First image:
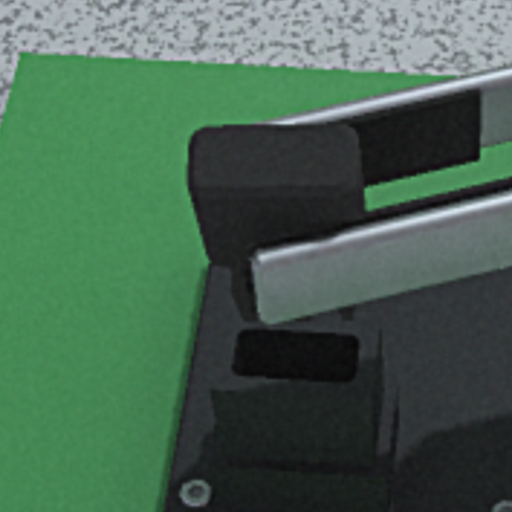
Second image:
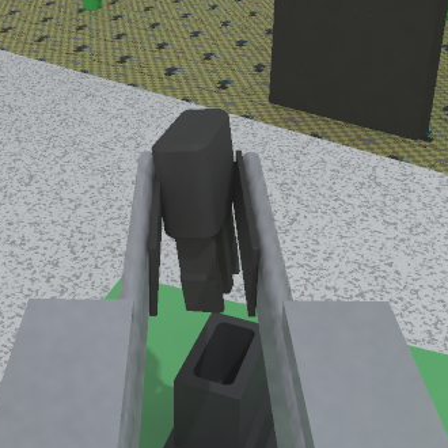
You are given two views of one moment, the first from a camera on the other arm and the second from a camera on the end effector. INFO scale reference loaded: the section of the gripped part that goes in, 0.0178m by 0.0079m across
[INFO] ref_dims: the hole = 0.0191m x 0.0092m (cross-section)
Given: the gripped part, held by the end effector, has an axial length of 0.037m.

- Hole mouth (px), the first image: (296, 355)
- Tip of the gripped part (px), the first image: (299, 298)
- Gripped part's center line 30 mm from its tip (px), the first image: (277, 186)
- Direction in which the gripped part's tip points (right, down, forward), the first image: [0.04, 0.40, 0.92]
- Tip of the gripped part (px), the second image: (214, 289)
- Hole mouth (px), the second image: (225, 351)
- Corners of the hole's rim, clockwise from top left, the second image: (219, 320), (256, 330), (231, 387), (190, 375)
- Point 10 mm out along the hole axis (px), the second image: (226, 315)
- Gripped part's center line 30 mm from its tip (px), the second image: (196, 160)
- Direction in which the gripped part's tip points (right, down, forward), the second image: [0.14, 0.94, 0.32]
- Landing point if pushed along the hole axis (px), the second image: (212, 354)
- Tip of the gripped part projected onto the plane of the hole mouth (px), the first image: (307, 368)
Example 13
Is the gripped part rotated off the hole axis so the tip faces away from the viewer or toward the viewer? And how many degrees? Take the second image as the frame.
Toward, 3 degrees
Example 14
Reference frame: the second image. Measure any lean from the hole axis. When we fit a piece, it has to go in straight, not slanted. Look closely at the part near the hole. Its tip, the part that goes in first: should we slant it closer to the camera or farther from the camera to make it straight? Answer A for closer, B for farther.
B
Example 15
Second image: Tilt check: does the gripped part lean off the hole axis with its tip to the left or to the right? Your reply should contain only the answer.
Right
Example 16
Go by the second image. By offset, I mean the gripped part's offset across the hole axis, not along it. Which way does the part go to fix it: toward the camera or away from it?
Away from the camera, 1.2 mm.
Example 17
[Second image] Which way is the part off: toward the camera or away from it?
Toward the camera, 1.2 mm.
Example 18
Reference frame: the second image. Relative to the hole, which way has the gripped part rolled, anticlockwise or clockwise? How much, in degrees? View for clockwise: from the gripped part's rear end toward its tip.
Anticlockwise, 5 degrees
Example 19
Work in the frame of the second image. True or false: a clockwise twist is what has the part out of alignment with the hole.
False
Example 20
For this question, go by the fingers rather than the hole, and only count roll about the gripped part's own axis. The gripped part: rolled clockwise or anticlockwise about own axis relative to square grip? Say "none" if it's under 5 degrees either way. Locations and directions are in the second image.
Clockwise
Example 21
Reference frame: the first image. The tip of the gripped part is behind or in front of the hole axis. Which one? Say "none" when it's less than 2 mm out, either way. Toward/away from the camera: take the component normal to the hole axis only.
In front
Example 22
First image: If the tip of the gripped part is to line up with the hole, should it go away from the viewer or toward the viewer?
Away
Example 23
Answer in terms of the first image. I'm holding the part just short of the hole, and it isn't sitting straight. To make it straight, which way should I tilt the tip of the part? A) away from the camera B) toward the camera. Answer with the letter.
B
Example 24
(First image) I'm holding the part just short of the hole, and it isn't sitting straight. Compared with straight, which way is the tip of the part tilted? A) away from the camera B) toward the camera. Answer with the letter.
A
